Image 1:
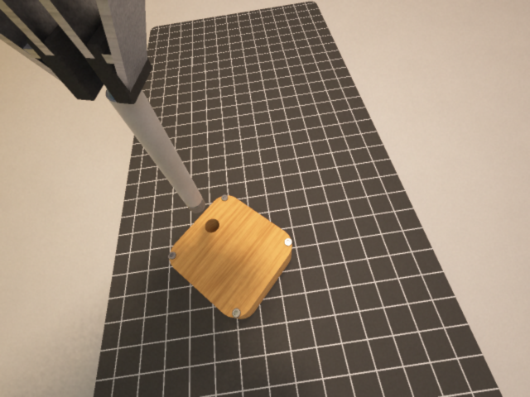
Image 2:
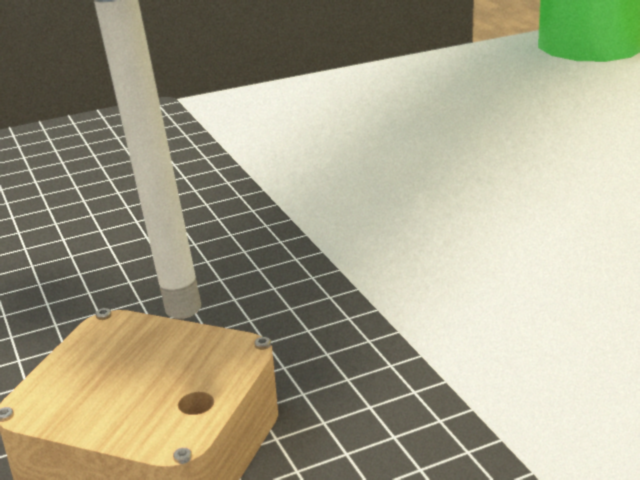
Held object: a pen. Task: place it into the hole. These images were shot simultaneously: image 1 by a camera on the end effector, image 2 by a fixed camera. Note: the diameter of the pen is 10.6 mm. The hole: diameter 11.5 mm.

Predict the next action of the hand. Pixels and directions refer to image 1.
Swing the pen's rear end 3° left and 2° up in the image, pivoting on its lower end. Then slide it straight in.
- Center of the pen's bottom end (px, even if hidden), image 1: [197, 206]
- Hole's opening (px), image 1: [212, 225]
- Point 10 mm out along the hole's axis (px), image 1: [208, 220]
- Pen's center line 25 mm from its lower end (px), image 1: [186, 188]
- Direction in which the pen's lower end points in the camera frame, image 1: [0.02, 0.45, 0.89]
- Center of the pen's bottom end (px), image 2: [184, 310]
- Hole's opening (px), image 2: [196, 403]
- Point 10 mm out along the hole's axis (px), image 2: [192, 377]
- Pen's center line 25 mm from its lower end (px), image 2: [167, 236]
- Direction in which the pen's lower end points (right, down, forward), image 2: [0.12, 0.87, 0.47]
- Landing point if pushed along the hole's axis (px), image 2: [197, 403]
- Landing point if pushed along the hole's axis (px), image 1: [211, 225]

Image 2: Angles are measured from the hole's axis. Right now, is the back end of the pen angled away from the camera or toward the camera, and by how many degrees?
Away from the camera, 2 degrees

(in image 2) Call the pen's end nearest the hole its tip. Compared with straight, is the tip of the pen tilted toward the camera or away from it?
The tip is tilted 2° toward the camera.
